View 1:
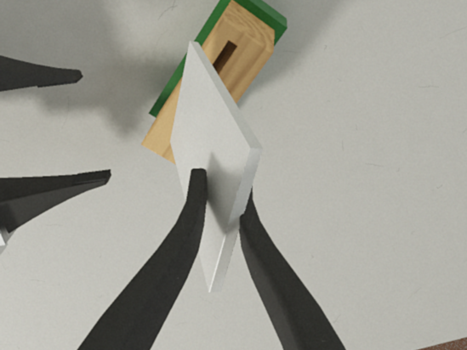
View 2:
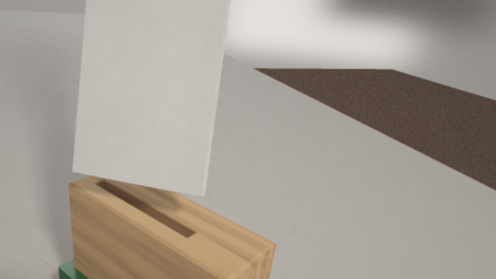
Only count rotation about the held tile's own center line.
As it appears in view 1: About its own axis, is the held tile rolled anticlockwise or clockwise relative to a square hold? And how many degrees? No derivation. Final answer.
clockwise, 16°
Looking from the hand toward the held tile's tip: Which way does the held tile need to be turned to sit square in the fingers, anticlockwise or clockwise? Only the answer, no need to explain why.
anticlockwise
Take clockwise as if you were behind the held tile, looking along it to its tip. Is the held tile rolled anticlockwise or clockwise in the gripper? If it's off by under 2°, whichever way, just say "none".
clockwise
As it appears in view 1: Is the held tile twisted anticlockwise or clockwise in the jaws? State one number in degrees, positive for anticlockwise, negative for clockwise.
-16
